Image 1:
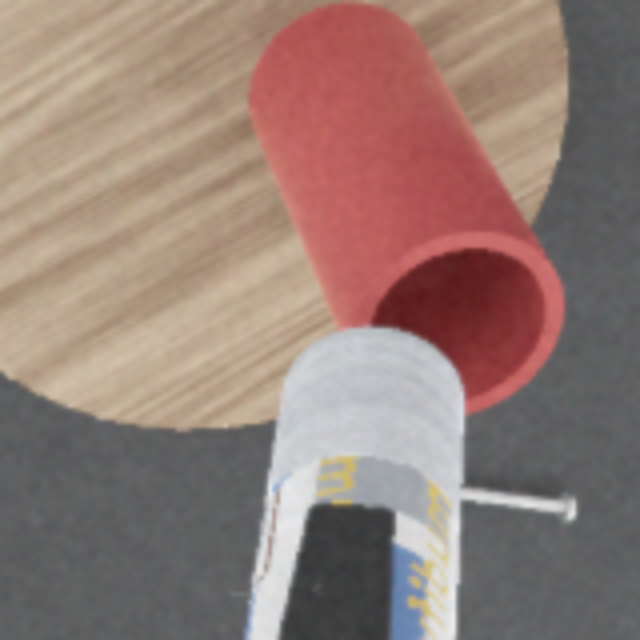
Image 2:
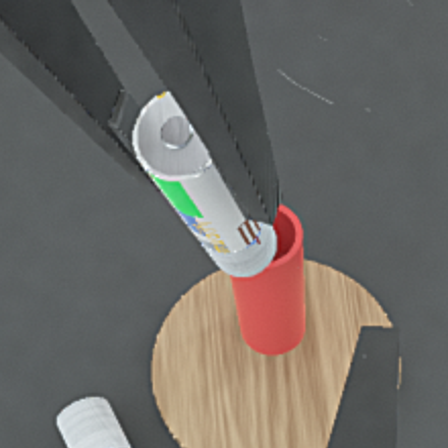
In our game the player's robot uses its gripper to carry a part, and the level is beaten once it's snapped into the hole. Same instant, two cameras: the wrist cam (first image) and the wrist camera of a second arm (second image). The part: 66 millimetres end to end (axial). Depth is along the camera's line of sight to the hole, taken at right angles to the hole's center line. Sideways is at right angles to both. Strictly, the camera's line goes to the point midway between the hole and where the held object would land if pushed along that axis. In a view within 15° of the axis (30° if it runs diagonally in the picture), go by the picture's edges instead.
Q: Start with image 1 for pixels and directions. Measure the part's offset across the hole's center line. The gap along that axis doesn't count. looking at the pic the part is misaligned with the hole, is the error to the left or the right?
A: to the left

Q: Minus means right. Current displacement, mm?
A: 10.9 mm

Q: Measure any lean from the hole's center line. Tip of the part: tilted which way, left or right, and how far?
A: 15.9° to the right
